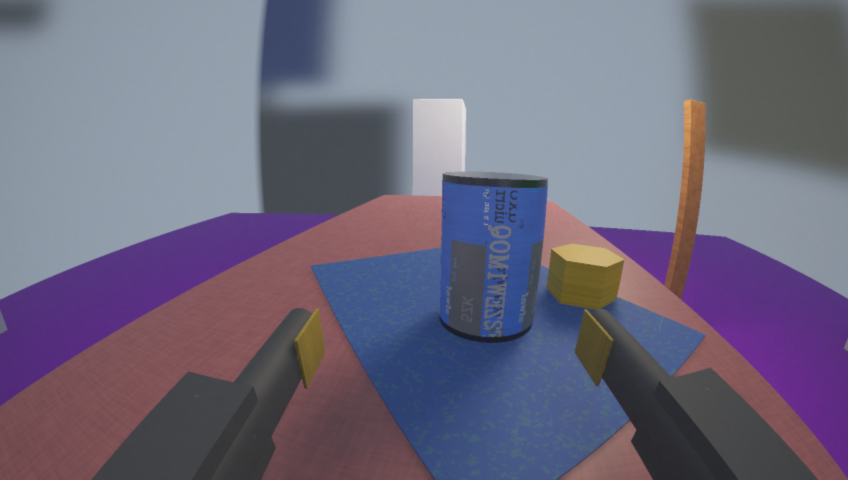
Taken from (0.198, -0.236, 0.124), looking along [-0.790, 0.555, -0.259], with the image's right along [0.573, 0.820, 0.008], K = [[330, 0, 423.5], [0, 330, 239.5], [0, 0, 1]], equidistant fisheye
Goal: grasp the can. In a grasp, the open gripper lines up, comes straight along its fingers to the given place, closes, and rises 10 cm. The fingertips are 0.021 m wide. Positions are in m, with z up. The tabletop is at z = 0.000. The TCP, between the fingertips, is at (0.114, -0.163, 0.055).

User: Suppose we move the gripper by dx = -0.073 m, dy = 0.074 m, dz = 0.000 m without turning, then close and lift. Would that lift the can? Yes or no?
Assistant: No

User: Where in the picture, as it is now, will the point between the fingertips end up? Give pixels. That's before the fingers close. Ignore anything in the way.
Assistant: (469, 256)

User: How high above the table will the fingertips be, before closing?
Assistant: 0.055 m

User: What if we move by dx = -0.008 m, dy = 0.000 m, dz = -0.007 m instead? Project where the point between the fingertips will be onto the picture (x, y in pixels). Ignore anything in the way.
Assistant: (441, 343)

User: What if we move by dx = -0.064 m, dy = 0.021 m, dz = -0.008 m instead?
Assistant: (410, 289)
